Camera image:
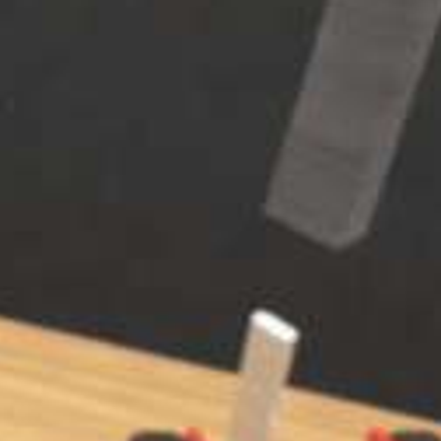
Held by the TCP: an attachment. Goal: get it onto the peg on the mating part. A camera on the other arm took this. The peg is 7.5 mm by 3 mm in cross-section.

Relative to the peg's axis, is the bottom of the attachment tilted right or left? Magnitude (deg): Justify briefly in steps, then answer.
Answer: Bottom at (313, 223)
30 mm back along its center line: (378, 23)
If it were straight, that would be at (364, 17)
The difference has a component of 15.5 px right
At about 8.13 px/mm, that's 15.5 / 8.13 = 1.9 mm
Its tail end leans asin(1.9 / 30) = 4° that way, so its bottom points left
=> left, 4 degrees
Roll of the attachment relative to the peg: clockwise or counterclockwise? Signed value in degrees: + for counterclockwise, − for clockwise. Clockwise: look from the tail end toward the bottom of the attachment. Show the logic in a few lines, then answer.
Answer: Across its bottom, its midline runs from (277, 204) to (351, 242)
Matched to the peg, that would run from (281, 202) to (347, 244)
So it's rolled about 10° counterclockwise
=> +10
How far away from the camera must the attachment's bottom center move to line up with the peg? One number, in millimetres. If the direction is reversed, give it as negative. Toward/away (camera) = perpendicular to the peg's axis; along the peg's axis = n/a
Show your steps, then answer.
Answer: Bottom at (313, 223), peg at (274, 326)
Gap along the axis ≈ 17.4 mm
Pushed straight on, it lands at (288, 326)
Its miss has a component of 2.5 px away from the camera
Scale that way ≈ 3.44 px/mm
Offset = 2.5 / 3.44 = 0.7 mm
=> -0.7
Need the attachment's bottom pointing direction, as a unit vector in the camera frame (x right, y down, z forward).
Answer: [-0.10, 0.81, 0.58]
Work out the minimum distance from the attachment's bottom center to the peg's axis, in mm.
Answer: 2.1 mm
